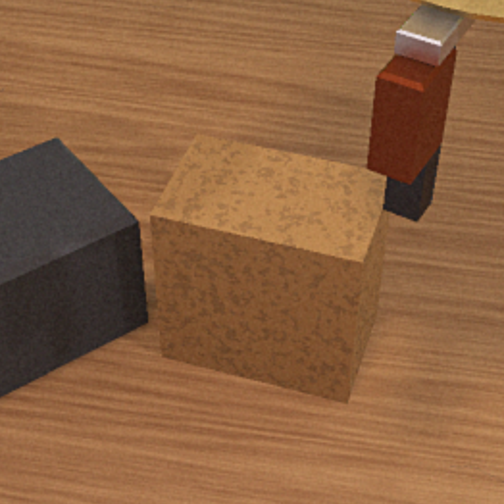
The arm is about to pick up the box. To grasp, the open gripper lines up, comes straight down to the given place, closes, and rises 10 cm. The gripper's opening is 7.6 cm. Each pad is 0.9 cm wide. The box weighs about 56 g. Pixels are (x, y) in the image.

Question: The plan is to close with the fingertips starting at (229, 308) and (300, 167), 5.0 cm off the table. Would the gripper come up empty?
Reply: No.
